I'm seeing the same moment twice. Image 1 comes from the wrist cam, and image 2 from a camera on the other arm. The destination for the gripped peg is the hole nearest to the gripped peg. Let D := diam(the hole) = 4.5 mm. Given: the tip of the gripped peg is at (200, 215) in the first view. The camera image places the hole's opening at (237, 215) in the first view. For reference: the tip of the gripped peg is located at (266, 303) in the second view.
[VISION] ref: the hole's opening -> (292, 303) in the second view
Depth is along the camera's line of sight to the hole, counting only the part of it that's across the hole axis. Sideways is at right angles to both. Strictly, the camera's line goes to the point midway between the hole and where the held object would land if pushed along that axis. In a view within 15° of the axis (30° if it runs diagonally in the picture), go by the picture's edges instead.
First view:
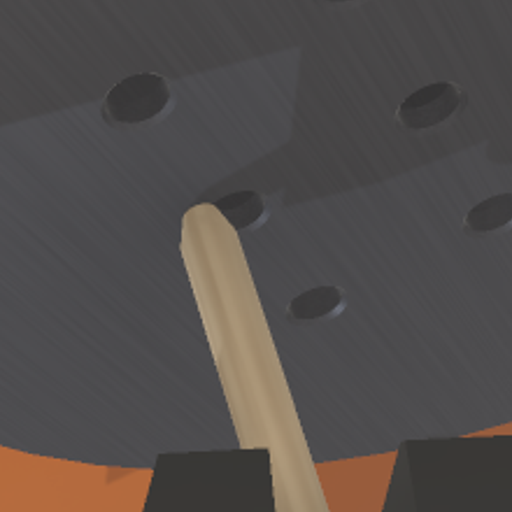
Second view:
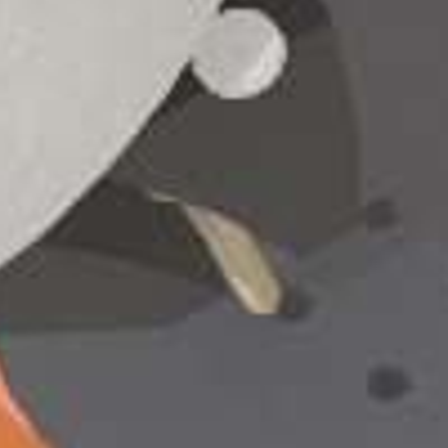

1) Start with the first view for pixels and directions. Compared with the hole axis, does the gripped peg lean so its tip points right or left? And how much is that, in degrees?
1° right
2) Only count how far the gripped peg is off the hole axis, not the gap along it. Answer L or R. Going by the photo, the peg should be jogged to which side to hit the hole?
R
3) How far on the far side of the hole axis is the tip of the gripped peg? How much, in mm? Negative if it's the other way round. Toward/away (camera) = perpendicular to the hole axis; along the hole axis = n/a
-1.7
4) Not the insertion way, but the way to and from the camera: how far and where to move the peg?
1.7 mm farther from the camera
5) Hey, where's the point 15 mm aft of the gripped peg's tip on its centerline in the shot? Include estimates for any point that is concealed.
(252, 380)
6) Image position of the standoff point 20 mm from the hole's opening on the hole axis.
(313, 432)
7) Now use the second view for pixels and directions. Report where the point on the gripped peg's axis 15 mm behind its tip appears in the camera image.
(236, 254)
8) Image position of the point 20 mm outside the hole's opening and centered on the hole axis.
(252, 228)
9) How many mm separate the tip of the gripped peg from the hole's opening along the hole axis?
0.2 mm
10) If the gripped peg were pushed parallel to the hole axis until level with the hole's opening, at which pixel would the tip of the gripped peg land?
(267, 304)
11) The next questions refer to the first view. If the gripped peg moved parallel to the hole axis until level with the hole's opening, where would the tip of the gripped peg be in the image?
(199, 213)
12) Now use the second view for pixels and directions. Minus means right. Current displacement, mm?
2.8 mm
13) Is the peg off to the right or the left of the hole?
It's off to the left.
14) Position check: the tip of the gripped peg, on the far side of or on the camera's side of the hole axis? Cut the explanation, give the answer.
Far side
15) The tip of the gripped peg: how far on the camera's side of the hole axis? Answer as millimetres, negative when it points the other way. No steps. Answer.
-1.5
